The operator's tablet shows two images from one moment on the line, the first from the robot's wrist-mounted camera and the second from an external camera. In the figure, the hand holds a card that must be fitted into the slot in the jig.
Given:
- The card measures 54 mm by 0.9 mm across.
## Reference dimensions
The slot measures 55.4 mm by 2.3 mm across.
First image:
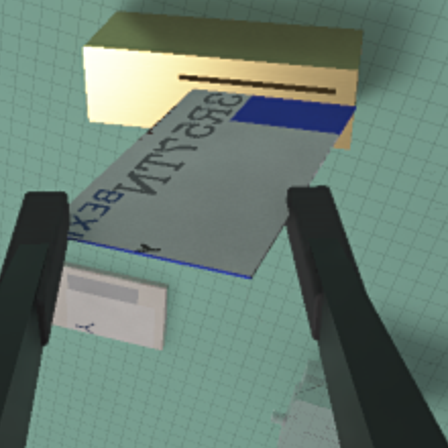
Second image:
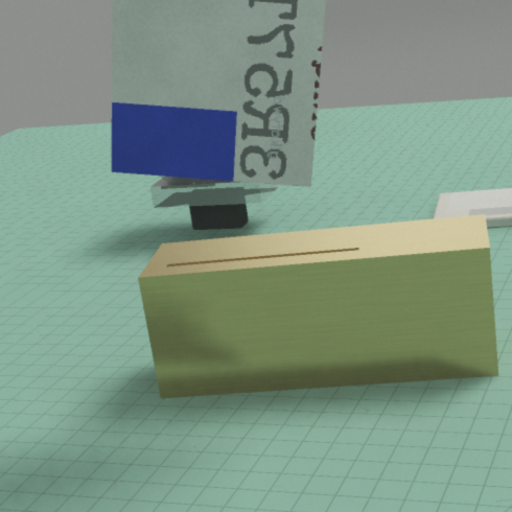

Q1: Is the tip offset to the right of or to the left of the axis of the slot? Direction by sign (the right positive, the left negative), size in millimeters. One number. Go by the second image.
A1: -11

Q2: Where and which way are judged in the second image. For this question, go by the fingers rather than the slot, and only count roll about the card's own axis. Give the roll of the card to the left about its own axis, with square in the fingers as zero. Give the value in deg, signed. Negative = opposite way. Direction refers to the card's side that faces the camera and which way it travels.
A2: -5.2

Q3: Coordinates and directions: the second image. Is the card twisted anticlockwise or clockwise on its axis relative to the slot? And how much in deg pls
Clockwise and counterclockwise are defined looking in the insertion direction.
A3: 5.0° anticlockwise

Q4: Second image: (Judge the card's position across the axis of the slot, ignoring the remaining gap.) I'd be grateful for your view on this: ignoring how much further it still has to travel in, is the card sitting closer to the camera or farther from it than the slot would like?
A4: closer

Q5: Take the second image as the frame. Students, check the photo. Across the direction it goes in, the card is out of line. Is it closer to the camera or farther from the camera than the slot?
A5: Closer

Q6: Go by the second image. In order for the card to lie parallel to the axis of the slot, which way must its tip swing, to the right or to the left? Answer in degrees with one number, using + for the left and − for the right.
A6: -11.2

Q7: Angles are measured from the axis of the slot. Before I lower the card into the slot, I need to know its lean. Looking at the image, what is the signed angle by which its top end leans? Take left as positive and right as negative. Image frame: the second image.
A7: -11.2°

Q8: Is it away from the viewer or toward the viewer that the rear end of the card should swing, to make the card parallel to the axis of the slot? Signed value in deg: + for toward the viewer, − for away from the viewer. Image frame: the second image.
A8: -2.5

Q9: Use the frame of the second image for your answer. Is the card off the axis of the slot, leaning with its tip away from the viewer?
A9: Yes
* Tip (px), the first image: (270, 97)
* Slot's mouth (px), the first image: (255, 84)
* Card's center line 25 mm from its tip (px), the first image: (240, 133)
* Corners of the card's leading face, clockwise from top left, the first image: (196, 88), (352, 105), (352, 108), (197, 91)
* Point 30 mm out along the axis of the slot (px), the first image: (239, 124)
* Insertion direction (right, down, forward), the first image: [0.25, -0.46, 0.85]
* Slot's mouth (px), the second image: (261, 257)
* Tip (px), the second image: (211, 179)
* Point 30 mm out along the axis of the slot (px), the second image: (246, 153)
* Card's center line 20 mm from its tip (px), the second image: (214, 105)
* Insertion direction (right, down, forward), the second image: [0.13, 0.93, 0.35]
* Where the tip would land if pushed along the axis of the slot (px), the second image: (225, 269)
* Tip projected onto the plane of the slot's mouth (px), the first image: (282, 64)

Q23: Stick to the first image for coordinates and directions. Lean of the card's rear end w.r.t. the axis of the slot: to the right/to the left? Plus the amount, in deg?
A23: 11.0° left

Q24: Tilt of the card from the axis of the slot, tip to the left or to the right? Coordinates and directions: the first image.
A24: Right
